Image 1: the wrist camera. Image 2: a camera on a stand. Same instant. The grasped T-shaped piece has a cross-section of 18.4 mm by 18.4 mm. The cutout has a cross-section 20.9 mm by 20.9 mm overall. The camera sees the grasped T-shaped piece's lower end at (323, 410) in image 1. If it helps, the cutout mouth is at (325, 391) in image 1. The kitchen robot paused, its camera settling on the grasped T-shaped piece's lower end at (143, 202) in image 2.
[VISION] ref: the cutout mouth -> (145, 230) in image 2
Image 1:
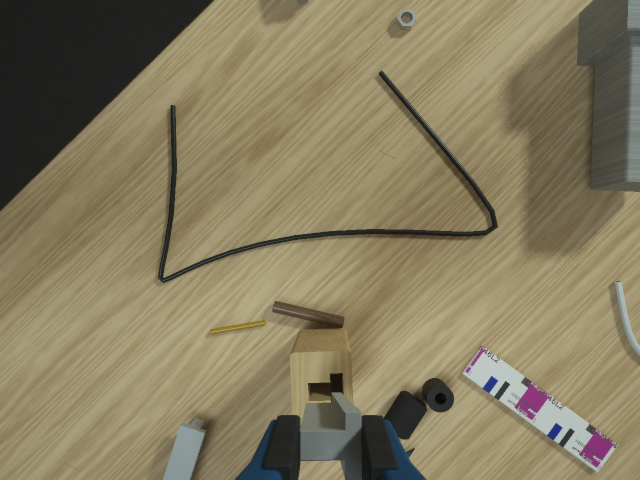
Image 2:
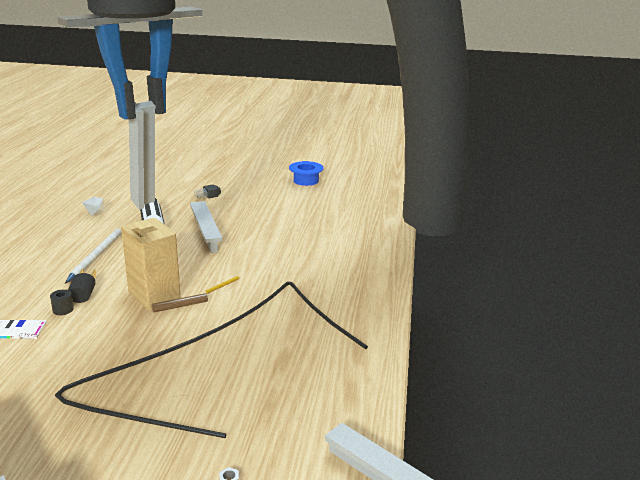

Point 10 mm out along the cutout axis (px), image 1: (325, 397)
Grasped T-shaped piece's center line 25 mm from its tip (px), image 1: (324, 416)
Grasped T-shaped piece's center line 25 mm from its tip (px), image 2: (143, 180)
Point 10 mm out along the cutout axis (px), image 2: (144, 221)
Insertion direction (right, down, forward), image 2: [-0.03, 0.90, 0.44]
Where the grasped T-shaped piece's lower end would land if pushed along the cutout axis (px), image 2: (146, 230)
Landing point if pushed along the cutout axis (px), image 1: (324, 392)
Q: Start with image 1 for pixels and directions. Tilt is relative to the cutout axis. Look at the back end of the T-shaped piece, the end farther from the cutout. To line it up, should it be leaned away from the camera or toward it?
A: Away
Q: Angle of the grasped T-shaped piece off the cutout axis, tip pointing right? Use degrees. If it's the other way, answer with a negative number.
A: -1
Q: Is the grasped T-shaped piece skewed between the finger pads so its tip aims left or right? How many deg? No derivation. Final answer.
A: 2° left
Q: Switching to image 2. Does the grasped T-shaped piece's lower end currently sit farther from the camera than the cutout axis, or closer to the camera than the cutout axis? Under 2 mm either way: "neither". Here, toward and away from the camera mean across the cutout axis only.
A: neither
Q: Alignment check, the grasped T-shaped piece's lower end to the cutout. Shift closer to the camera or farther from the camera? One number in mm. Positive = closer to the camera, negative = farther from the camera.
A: +0.7
